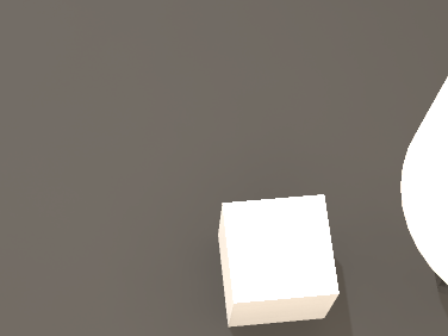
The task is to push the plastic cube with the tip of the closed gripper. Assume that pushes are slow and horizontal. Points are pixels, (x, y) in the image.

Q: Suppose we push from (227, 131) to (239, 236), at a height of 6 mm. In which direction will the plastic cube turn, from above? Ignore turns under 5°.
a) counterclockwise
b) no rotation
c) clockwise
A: a
